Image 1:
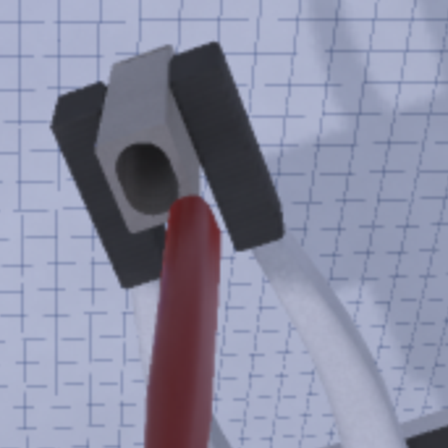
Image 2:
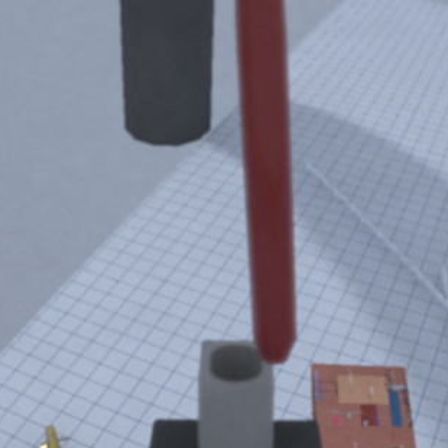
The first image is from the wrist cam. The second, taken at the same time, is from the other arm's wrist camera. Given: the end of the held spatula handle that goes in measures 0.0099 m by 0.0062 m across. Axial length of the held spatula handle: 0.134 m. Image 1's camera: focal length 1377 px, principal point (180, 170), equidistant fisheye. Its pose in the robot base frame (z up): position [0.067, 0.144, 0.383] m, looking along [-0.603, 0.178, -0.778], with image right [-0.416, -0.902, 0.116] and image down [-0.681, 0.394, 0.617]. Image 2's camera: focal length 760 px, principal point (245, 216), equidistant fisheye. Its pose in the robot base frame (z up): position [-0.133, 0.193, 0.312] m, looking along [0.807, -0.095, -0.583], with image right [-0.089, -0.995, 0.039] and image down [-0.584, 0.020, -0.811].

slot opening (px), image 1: (147, 179)
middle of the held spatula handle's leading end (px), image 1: (196, 212)
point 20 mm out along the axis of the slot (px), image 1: (142, 238)
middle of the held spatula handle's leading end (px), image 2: (275, 353)
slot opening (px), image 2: (236, 362)
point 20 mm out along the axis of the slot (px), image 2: (237, 239)
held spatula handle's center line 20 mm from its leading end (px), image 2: (269, 225)
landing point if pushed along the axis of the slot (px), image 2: (274, 380)
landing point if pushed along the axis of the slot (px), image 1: (196, 199)

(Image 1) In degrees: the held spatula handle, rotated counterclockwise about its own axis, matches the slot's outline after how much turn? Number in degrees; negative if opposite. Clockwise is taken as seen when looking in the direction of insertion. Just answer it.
0

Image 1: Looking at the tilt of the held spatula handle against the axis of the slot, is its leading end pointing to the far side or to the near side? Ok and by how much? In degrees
5 deg to the near side

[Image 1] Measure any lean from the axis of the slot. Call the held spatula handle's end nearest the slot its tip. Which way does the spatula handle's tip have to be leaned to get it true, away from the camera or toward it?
Away

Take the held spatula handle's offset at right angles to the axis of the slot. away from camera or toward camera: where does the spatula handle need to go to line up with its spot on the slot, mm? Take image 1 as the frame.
toward camera, 2.8 mm

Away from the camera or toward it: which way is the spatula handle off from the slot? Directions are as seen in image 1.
away

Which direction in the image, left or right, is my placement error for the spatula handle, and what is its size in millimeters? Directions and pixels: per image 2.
Right, 5.8 mm

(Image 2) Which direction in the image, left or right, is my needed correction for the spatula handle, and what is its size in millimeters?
Left, 5.8 mm

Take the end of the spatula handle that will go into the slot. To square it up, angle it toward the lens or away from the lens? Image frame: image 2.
Toward the lens

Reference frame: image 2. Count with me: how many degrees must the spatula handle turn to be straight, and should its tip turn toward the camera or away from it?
4 degrees, toward the camera.
